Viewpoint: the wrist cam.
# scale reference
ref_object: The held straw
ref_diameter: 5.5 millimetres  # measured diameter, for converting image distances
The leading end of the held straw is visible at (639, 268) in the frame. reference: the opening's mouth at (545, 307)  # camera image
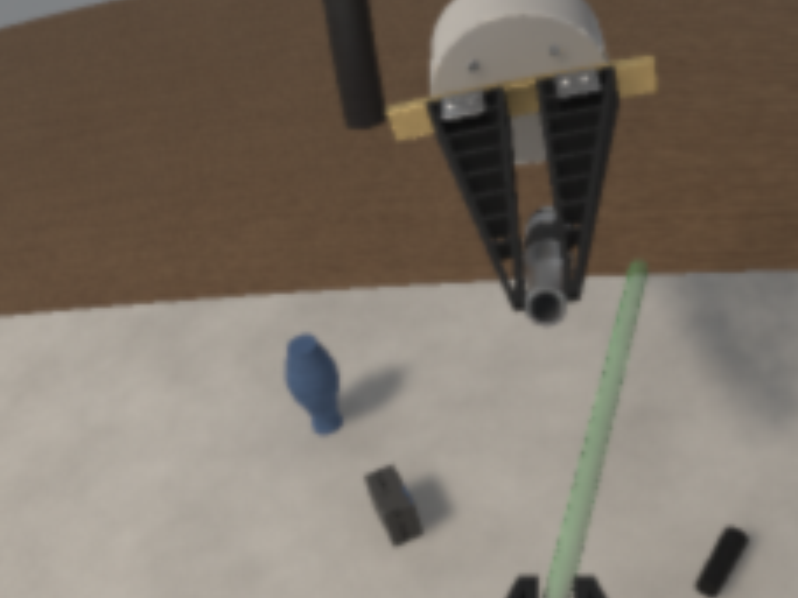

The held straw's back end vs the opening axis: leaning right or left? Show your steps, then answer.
Leading end at (639, 268)
50 mm back along its center line: (612, 375)
If it were straight, that would be at (657, 322)
The difference has a component of 49.8 px left
At about 4.08 px/mm, that's 49.8 / 4.08 = 12.2 mm
Its back end leans asin(12.2 / 50) = 14° that way, so its leading end points right
=> left
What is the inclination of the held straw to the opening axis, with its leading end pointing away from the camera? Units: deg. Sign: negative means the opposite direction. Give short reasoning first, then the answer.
If it were straight, the held straw would be seen about 16° from end-on
It's seen about 33° from end-on
Its back end leans 33 - 16 = 17° away from the camera, so its leading end points towards the camera
=> -17
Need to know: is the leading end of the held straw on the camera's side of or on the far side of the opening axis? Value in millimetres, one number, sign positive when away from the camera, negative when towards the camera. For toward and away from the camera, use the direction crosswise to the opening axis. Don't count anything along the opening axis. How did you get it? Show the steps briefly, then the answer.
Leading end at (639, 268), opening at (545, 307)
Gap along the axis ≈ 12.4 mm
Pushed straight in, it lands at (635, 257)
Its miss has a component of 37.7 px towards the camera
Scale that way ≈ 3.11 px/mm
Offset = 37.7 / 3.11 = 12.1 mm
=> -12.1
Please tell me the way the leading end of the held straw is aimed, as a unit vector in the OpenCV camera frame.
[0.20, -0.64, 0.74]
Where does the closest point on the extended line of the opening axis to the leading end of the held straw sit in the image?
(545, 319)
